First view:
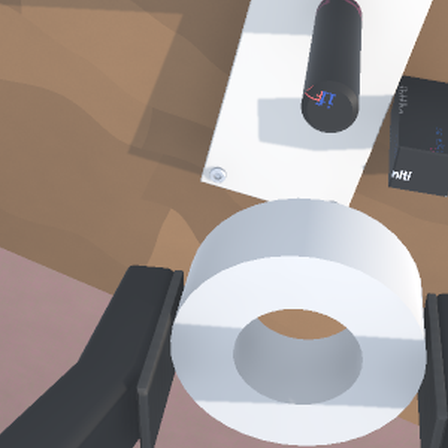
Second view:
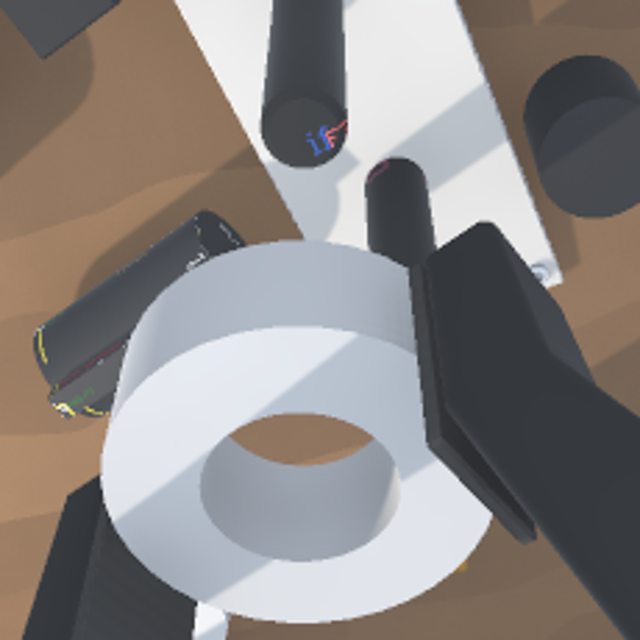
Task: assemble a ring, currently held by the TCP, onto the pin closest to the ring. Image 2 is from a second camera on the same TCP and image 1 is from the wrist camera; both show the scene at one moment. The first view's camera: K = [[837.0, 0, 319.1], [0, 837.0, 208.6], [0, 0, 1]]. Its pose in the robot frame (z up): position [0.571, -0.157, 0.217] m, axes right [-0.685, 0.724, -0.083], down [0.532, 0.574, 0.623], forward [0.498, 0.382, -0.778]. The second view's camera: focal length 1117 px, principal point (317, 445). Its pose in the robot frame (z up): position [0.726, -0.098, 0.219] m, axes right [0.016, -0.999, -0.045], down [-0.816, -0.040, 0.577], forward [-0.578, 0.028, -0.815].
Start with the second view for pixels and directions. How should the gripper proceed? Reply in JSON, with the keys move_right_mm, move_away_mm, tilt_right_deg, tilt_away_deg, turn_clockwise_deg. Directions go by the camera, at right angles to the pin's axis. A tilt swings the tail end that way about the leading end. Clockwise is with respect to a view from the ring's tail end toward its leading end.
{"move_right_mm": -0.9, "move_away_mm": 0.8, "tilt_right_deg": 0, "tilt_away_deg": 0, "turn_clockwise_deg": 0}

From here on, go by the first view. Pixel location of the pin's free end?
(329, 110)

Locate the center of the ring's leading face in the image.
(304, 295)

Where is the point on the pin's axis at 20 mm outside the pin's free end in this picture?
(325, 149)

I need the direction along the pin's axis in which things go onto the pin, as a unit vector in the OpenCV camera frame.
[0.05, -0.55, 0.83]

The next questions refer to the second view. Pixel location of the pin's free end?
(303, 132)

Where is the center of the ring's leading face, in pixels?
(302, 397)

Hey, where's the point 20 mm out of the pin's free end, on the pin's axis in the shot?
(301, 188)

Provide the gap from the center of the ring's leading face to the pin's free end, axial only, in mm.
73.0 mm

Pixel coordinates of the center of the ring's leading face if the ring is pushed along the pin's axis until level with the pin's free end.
(309, 127)

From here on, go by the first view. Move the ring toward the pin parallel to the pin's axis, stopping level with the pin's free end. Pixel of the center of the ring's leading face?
(324, 110)
